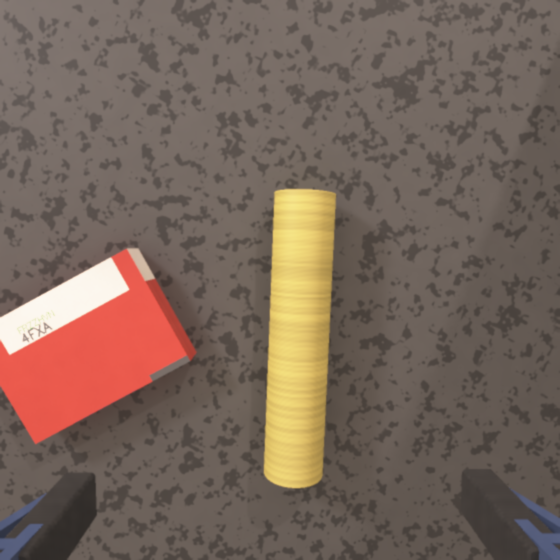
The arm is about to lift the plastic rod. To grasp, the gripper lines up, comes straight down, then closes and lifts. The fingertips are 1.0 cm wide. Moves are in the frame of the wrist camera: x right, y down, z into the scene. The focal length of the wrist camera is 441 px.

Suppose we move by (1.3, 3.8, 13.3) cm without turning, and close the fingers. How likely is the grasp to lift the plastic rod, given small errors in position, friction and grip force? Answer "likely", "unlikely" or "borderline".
likely

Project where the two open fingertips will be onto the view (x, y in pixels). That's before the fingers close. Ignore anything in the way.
(216, 448) and (387, 446)
